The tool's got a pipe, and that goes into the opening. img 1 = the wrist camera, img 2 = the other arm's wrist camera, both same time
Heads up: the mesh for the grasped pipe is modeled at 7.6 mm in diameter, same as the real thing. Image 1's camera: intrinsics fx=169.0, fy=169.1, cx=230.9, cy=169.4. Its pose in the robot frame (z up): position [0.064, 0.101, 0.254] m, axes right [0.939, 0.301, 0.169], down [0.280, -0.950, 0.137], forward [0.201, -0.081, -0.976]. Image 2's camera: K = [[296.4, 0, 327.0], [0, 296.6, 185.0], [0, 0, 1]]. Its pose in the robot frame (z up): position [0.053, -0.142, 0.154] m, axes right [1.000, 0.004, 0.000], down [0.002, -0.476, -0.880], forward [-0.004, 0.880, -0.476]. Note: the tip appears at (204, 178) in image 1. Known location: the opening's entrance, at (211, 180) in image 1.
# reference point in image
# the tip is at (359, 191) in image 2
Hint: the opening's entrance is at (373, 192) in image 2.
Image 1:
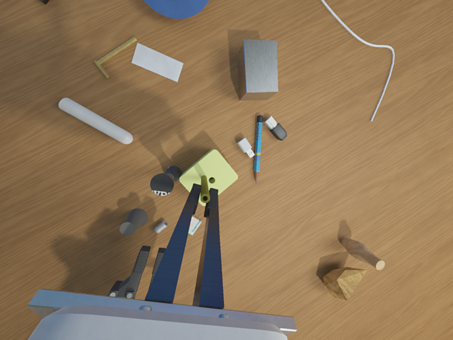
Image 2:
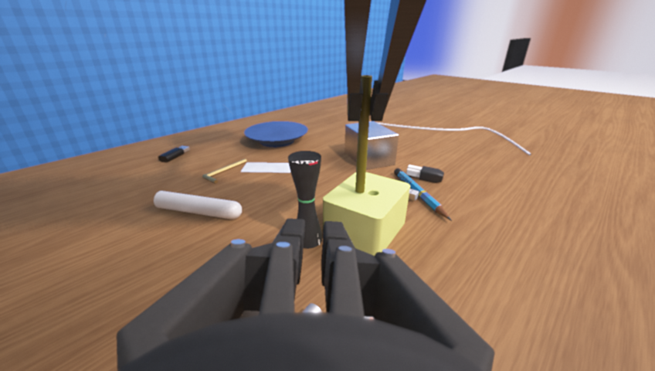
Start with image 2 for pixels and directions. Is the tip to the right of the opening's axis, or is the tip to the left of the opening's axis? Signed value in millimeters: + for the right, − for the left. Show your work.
Tip at (359, 191), opening at (373, 192)
Gap along the axis ≈ 1.2 mm
Pushed straight in, it lands at (359, 192)
Its miss has a component of 13.3 px to the left
Scale that way ≈ 1.27 px/mm
Offset = 13.3 / 1.27 = 10.5 mm
=> -10.5
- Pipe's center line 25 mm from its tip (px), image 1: (204, 182)
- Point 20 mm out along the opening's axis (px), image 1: (212, 183)
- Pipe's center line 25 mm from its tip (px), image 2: (361, 162)
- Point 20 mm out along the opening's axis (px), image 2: (375, 169)
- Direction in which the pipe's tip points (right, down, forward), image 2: [0.00, 0.88, 0.48]
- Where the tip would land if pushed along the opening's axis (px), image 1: (204, 177)
